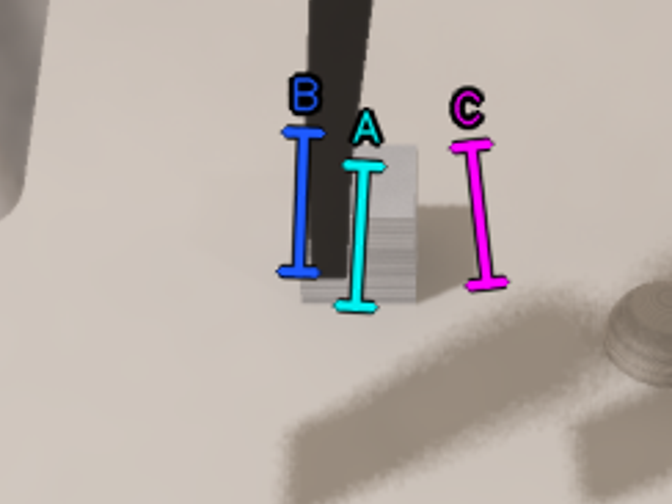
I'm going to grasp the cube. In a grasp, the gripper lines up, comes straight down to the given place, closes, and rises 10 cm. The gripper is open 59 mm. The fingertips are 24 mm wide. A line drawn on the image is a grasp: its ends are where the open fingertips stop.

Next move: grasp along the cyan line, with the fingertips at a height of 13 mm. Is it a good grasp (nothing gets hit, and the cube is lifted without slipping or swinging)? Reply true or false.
true
